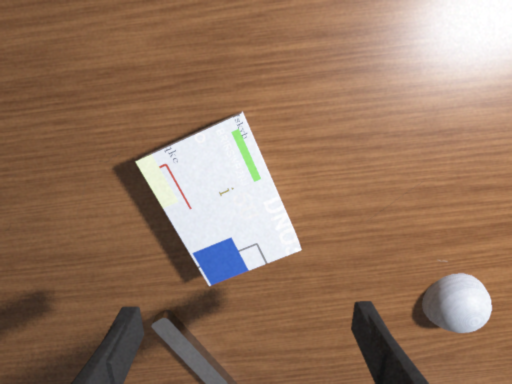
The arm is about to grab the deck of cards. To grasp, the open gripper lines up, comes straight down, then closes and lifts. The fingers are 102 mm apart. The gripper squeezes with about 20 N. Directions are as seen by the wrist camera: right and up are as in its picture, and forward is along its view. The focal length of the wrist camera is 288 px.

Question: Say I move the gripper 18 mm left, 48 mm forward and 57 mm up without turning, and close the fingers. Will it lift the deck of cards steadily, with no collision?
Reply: Yes

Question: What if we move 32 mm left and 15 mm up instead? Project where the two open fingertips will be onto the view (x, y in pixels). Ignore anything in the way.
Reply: (76, 288) and (287, 284)

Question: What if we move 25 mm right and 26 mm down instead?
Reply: (195, 375) and (403, 368)

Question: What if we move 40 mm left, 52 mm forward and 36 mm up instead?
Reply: (113, 231) and (267, 229)

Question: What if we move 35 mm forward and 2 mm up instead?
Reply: (165, 292) and (333, 288)
